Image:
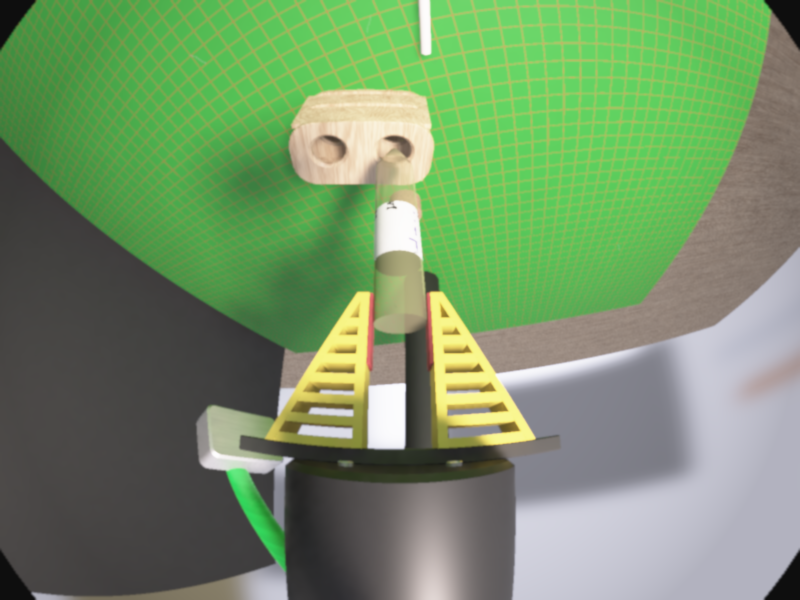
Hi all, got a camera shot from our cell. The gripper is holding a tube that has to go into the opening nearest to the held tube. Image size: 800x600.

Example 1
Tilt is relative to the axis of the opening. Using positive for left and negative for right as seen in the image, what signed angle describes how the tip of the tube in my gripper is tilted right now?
2°

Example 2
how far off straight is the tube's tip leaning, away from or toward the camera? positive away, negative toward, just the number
-2°

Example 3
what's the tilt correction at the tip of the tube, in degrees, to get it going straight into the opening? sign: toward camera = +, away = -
-2°
